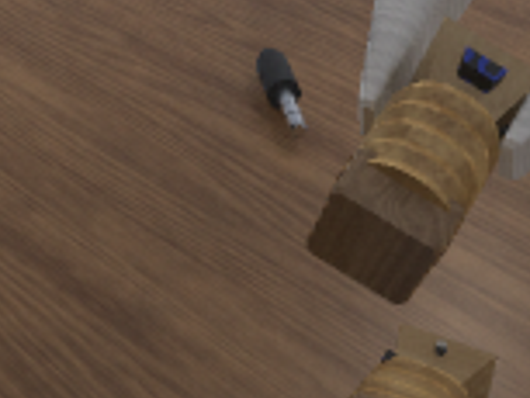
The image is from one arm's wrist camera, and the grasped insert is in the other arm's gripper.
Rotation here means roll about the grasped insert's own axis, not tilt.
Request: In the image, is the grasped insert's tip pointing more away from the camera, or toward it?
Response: toward
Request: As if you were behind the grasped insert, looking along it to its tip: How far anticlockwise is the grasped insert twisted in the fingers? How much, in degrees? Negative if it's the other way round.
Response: 22
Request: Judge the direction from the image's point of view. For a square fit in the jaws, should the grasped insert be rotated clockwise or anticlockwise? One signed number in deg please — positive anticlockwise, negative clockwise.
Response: 22
